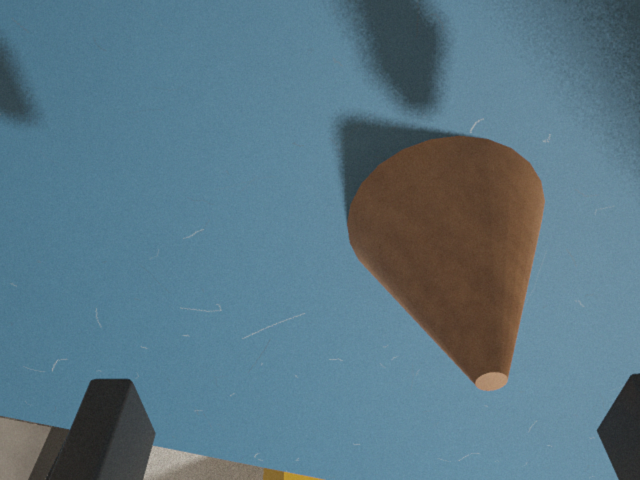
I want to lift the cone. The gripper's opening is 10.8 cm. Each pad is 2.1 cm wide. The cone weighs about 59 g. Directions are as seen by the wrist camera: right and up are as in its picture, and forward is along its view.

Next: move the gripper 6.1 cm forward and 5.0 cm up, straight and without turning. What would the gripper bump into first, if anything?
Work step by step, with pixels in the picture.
Path of the gripper's tip: (376, 405) to (358, 206)
Height above the table: 8.0 cm to 0.1 cm
After 5.4 cm, a finger hits the cone at (530, 273).
Answer: The cone

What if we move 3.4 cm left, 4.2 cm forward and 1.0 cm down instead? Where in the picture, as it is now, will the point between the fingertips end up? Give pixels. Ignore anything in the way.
(254, 392)

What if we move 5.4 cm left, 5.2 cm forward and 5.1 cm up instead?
(199, 203)
